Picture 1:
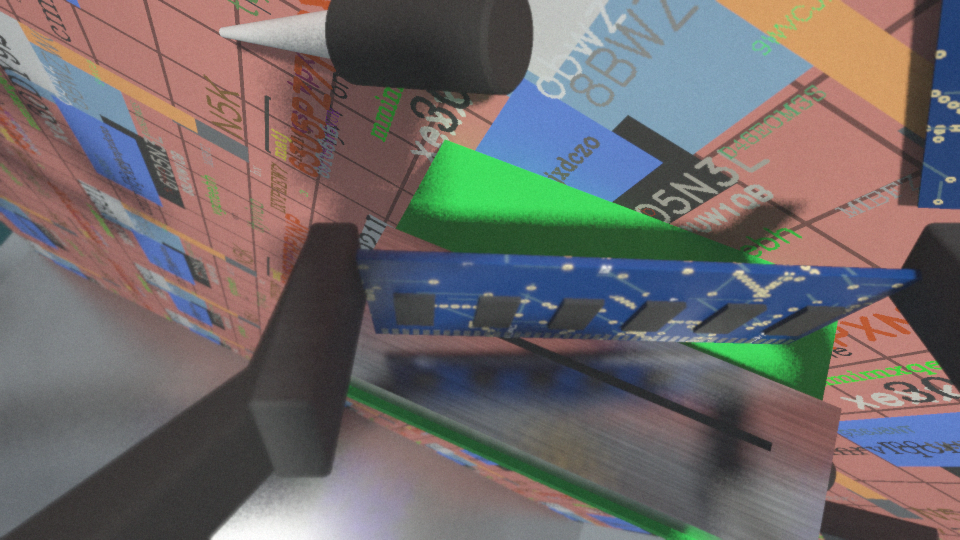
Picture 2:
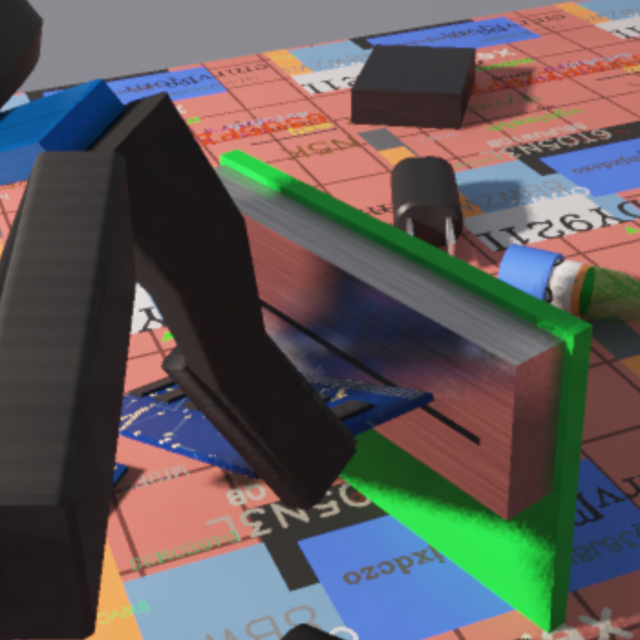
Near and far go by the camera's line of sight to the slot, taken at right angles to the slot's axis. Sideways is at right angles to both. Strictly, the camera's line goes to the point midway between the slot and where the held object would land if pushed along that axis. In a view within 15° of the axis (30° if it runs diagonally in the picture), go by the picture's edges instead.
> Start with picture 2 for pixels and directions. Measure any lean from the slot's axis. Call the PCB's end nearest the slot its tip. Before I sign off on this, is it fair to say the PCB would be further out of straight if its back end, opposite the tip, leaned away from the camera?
Yes
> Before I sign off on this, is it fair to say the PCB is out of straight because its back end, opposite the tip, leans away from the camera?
Yes
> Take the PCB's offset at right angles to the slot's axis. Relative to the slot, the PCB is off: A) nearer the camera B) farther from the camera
B
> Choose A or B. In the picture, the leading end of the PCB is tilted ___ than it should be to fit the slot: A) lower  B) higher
A
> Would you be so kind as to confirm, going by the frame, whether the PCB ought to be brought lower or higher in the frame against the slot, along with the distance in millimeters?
Higher, 3 mm
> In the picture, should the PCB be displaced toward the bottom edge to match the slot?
No
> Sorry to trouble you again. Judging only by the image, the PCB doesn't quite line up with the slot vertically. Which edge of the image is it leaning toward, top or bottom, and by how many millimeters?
Bottom, 3 mm
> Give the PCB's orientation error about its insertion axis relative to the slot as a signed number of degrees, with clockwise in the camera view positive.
-23°
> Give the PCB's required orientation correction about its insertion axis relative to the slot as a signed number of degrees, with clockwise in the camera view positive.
23°
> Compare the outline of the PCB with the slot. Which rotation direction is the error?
Counterclockwise
